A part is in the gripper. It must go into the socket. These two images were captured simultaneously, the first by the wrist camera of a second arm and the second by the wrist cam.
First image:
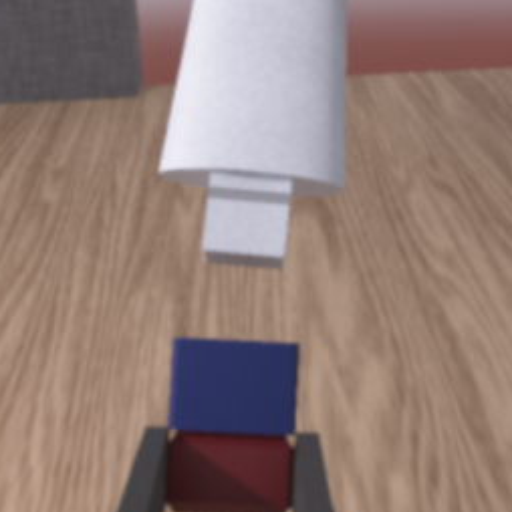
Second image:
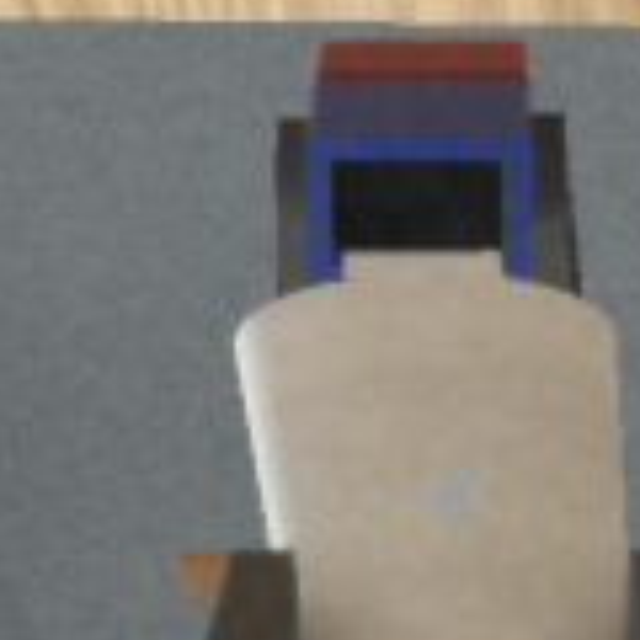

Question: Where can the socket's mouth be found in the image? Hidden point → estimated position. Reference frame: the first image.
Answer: [237, 343]

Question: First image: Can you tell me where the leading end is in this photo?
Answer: [243, 260]

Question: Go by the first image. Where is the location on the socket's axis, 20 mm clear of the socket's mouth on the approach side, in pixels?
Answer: [244, 202]

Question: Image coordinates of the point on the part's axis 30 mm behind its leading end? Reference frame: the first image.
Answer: [264, 61]

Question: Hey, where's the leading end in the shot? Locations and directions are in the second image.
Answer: [420, 296]

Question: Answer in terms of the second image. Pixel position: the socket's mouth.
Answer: [418, 213]

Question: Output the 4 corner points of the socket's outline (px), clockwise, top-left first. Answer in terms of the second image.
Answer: [333, 161], [503, 161], [503, 265], [335, 265]

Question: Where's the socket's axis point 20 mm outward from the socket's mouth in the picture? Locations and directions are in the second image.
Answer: [413, 319]

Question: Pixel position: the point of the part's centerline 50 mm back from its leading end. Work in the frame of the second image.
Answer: [447, 526]

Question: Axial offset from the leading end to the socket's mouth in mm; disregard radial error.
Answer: 11.5 mm

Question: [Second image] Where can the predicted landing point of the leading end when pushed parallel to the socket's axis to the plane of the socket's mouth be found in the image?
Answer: [423, 236]

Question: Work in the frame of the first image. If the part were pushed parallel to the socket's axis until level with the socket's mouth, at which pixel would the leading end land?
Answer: [239, 342]

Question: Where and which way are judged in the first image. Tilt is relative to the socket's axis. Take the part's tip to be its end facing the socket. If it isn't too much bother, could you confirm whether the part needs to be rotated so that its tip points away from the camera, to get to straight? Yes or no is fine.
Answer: Yes

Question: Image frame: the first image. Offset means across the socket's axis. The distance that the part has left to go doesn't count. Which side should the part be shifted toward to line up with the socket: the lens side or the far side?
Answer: the far side

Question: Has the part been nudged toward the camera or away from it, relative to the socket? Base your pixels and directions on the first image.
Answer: Toward it

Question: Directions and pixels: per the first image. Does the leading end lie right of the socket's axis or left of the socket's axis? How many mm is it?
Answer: right, 0.2 mm
